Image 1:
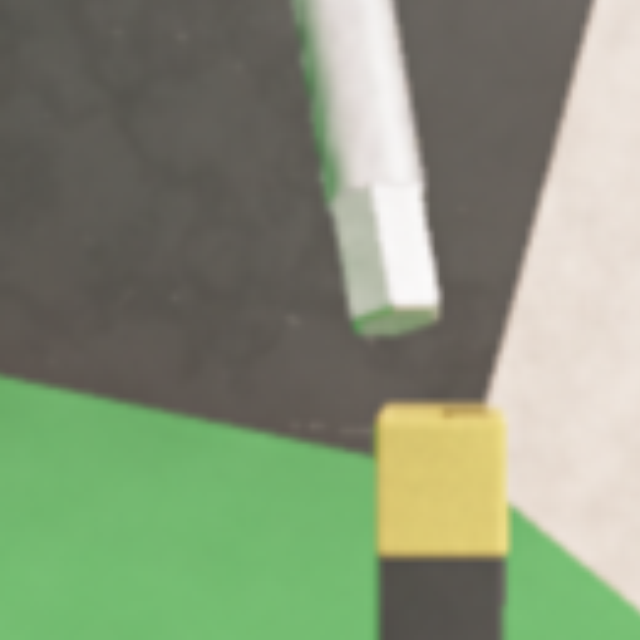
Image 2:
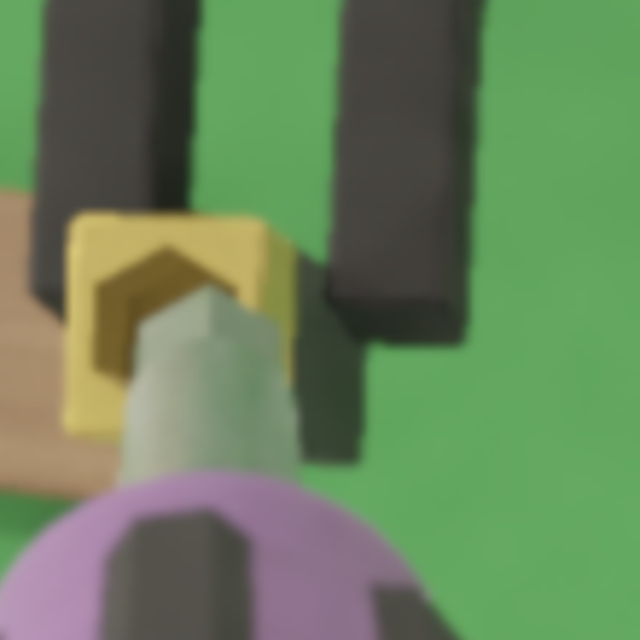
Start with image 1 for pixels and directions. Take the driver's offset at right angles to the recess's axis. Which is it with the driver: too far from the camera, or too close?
Too far from the camera, 2.0 mm.

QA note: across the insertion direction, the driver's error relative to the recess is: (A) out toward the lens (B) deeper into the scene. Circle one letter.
B

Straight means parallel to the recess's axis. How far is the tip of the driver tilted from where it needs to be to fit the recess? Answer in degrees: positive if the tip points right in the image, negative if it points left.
+9°

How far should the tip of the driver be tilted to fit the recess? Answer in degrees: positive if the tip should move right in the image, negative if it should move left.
-9°

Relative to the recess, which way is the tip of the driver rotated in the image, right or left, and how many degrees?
Right, 9 degrees

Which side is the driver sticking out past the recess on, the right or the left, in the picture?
left

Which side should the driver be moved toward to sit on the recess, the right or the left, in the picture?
right

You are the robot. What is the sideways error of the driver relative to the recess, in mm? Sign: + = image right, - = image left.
-3.4 mm

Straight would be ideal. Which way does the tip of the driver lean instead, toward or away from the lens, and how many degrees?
Toward the lens, 18°

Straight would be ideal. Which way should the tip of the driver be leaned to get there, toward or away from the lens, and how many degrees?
Away from the lens, 18°

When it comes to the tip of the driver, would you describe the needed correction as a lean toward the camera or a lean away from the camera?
Away
